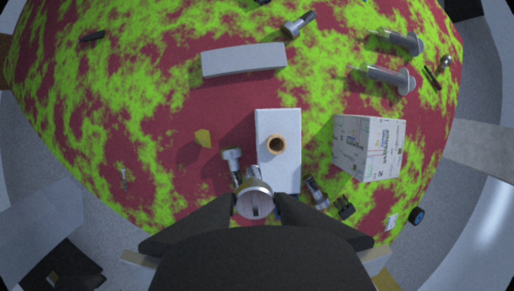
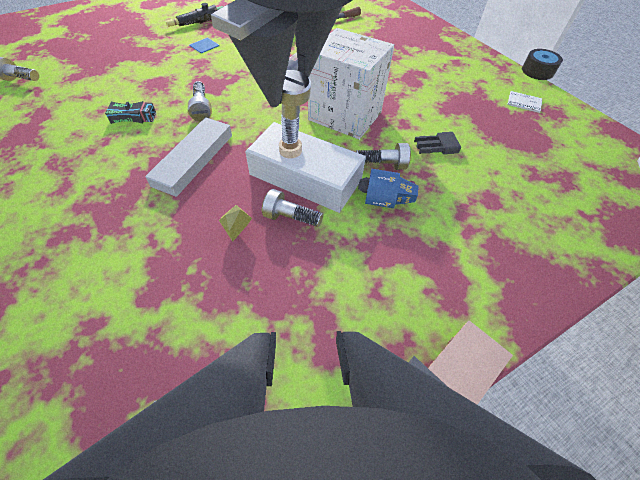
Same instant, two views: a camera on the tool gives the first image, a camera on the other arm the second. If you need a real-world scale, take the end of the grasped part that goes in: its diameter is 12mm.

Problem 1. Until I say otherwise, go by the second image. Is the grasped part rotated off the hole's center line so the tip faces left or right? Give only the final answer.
left
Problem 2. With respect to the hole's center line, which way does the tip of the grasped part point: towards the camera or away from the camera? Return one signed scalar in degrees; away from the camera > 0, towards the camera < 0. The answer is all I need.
3
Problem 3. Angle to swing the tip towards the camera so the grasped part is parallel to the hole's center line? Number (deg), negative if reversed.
3
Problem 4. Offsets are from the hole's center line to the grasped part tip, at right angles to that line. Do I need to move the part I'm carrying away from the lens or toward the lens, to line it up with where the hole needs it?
I need to move it away from the lens.
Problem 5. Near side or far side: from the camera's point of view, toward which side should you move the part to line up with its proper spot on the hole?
Far side
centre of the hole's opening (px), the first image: (276,145)
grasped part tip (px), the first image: (253,171)
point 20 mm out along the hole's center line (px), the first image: (280,149)
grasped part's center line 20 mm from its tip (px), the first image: (253,184)
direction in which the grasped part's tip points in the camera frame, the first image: [-0.04, -0.29, 0.96]
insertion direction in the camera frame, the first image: [-0.05, -0.20, 0.98]
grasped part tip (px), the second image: (289,138)
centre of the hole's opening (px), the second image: (290,143)
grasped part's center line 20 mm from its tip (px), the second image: (290,114)
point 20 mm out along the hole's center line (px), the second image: (289,122)
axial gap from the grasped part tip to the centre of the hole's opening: 27 mm
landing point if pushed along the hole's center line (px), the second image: (291,167)
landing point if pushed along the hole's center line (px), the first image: (252,161)
